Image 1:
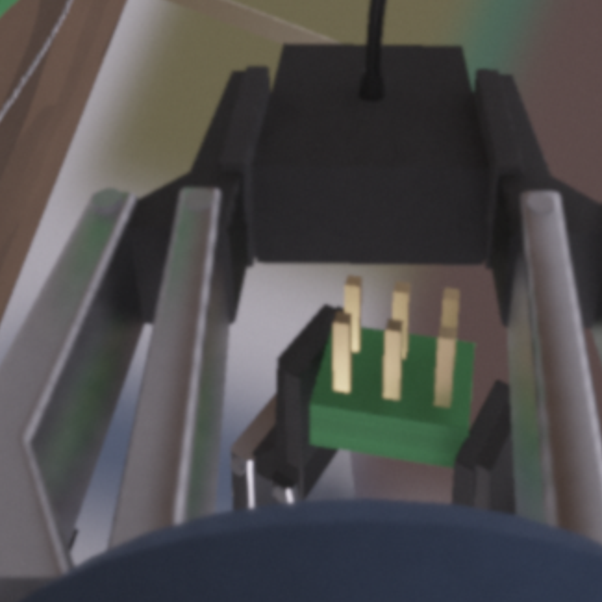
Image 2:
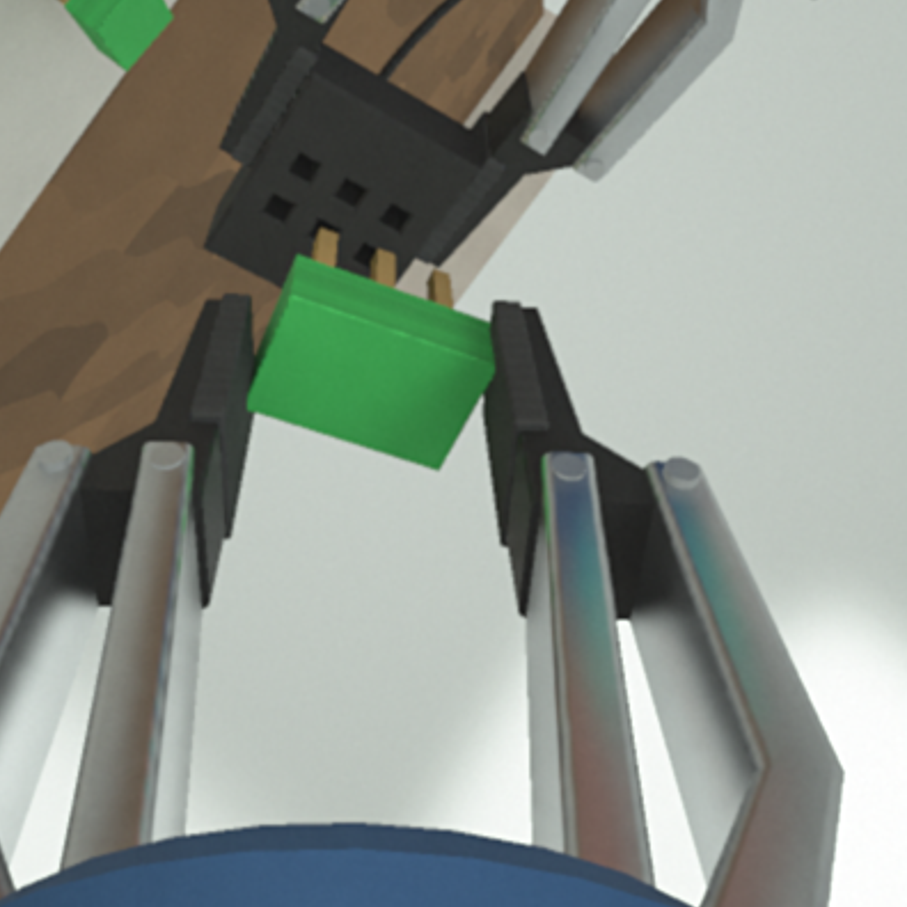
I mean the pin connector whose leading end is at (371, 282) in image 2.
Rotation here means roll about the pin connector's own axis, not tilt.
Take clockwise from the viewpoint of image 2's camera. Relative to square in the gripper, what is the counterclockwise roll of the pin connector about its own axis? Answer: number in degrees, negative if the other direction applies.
-21
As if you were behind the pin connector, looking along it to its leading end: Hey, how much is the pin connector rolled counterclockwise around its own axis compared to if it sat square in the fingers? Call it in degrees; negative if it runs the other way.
-21
